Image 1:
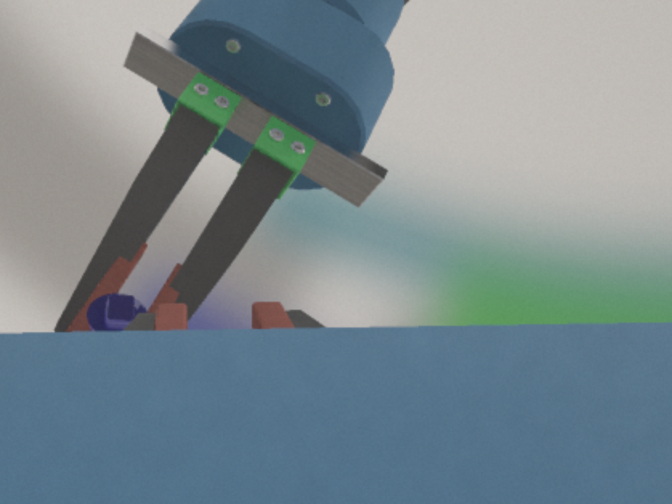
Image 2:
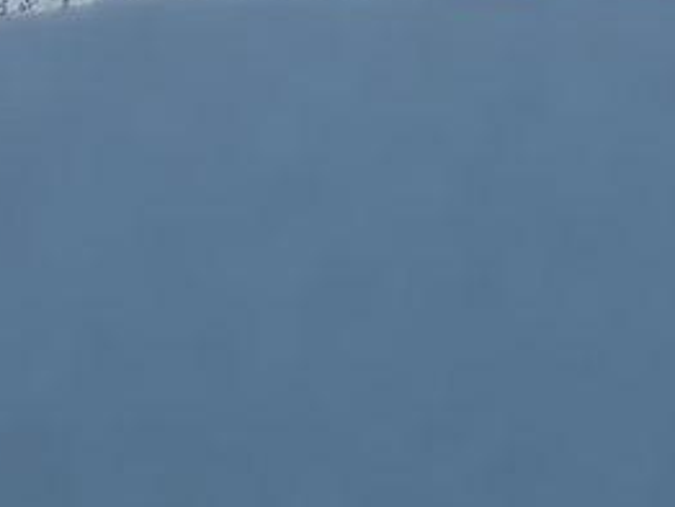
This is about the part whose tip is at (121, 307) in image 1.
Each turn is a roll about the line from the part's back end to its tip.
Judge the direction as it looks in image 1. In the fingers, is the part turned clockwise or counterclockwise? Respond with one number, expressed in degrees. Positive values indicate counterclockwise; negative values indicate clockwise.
28
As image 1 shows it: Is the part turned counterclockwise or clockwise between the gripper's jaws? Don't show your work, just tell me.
counterclockwise
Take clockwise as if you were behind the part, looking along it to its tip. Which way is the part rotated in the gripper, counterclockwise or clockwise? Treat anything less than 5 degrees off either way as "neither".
clockwise
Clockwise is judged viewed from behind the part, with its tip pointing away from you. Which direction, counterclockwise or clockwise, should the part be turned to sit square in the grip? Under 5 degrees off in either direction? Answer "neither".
counterclockwise
